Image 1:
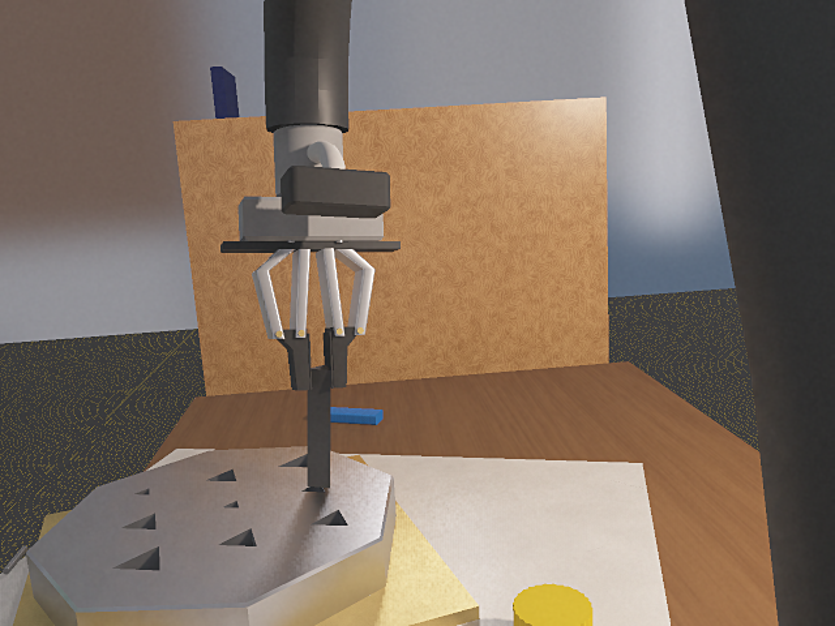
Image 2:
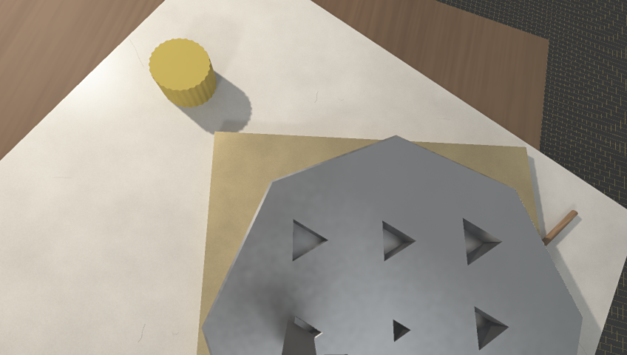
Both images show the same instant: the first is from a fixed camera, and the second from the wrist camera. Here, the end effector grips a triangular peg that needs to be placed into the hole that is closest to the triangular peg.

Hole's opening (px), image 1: (314,488)
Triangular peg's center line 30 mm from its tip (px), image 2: (295,352)
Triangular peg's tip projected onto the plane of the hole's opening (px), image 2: (296,334)
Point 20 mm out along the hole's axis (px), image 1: (312,462)
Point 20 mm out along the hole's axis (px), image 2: (307,343)
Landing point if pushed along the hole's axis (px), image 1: (320,487)
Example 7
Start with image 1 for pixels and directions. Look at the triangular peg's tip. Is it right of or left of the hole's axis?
Right
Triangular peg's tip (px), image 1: (320,484)
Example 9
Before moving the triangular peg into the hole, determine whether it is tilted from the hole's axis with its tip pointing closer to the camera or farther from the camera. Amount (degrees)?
Closer, 1°
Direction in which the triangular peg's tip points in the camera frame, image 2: [-0.04, 0.22, 0.97]
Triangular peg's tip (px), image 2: (296,335)
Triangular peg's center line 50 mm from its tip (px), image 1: (320,417)
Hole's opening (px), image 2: (303,333)
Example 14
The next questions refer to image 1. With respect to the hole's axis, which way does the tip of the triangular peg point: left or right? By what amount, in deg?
Left, 5°
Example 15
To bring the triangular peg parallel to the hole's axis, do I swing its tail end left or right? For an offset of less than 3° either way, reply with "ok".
Left
